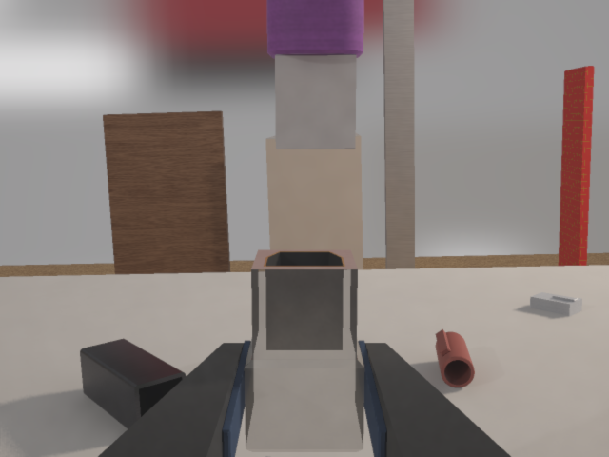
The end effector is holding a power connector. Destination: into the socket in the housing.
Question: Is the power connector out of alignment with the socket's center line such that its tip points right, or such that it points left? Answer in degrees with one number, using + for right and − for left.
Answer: 0

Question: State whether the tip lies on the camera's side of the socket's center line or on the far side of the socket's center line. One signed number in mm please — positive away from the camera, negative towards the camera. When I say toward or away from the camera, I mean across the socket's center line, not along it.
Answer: -4.1

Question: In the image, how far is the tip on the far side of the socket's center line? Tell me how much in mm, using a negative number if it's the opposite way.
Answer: -4.1
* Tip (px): (315, 147)
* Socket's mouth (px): (304, 258)
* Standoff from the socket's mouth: 23.4 mm
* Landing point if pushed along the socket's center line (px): (314, 262)
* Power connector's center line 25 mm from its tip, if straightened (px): (315, 16)
